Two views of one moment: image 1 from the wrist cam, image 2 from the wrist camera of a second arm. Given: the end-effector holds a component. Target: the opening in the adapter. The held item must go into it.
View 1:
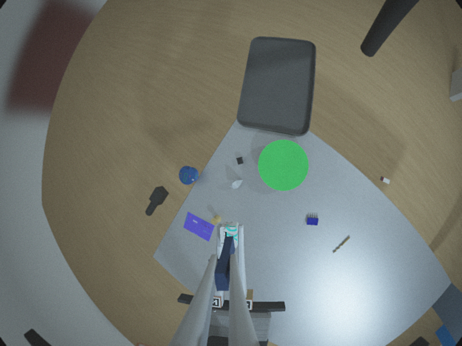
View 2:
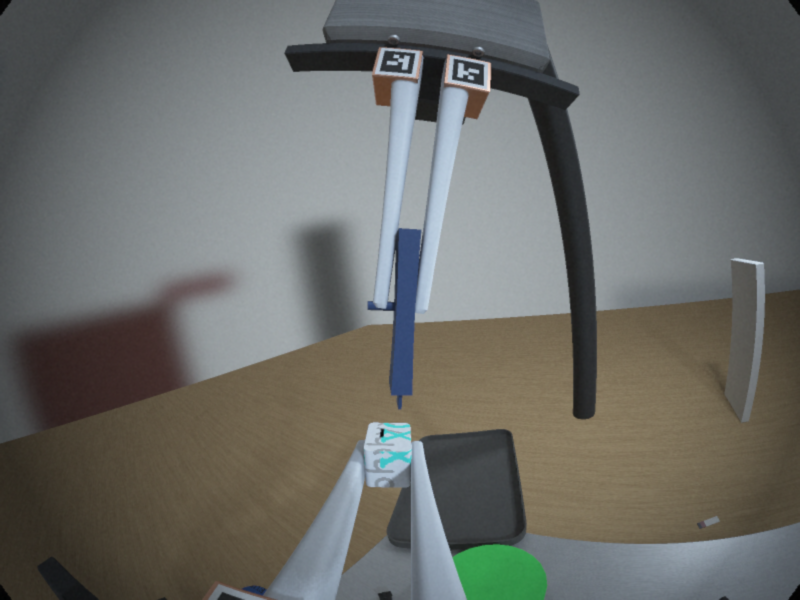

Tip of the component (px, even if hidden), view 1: (230, 240)
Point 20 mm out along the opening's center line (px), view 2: (381, 383)
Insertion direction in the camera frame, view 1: [0.14, -0.05, 0.99]
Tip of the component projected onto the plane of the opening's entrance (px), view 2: (399, 432)
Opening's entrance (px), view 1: (225, 235)
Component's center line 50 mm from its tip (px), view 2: (406, 263)
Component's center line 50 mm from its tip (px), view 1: (223, 272)
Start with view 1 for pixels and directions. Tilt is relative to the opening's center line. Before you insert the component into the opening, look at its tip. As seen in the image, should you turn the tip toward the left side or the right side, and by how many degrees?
The right side, 2.7 degrees
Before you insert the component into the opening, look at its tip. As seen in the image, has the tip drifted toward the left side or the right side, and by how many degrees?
The left side, 2.7 degrees
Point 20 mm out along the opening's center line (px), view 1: (222, 244)
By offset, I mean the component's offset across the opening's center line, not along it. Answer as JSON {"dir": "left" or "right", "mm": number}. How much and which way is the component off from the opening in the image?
{"dir": "right", "mm": 5.7}
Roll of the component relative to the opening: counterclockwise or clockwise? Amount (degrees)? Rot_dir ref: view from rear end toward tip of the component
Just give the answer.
Counterclockwise, 5.6 deg
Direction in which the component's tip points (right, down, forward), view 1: [0.09, -0.05, 0.99]
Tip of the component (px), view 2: (399, 405)
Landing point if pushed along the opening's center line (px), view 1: (232, 235)
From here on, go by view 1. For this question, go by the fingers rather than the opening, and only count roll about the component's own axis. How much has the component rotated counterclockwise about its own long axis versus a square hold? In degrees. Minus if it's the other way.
5.8
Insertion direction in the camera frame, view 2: [0.00, 1.00, 0.07]
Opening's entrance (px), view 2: (382, 432)
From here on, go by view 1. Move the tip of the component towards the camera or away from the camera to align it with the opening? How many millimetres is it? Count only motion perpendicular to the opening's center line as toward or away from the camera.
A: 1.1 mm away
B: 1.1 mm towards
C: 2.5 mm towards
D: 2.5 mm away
D
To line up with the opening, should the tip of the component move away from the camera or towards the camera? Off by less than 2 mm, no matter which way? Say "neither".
Away
